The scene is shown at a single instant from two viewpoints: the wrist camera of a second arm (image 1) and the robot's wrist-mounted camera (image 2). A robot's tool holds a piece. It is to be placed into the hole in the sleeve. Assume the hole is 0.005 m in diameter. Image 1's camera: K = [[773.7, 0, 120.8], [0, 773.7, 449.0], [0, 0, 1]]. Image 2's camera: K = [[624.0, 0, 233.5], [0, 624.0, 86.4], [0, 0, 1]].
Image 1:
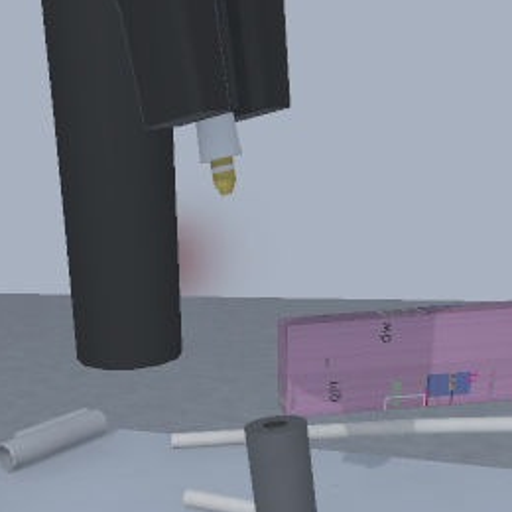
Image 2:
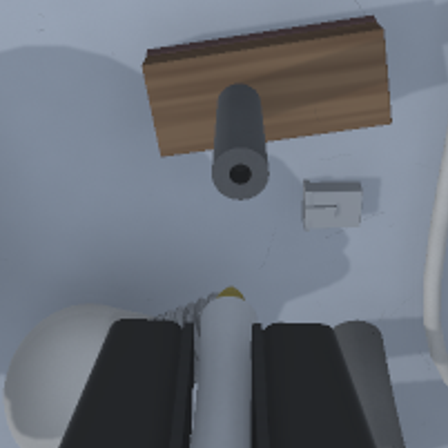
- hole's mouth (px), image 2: [240, 174]
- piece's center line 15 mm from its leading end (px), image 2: [226, 361]
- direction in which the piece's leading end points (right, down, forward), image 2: [0.04, -0.29, 0.96]
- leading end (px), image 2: [231, 291]
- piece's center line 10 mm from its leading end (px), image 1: [218, 141]
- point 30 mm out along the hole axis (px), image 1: [257, 282]
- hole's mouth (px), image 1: [275, 424]
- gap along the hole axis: 47.7 mm
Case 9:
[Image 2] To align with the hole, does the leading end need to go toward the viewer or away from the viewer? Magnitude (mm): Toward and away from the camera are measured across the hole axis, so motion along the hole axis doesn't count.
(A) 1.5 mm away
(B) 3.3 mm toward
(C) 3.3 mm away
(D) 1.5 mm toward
C
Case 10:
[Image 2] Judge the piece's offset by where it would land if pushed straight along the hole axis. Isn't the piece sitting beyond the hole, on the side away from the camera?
No
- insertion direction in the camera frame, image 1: [0.17, 0.94, 0.28]
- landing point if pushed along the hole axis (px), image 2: [232, 161]
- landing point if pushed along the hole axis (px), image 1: [257, 426]
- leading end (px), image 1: [227, 194]
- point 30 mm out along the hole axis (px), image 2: [241, 247]
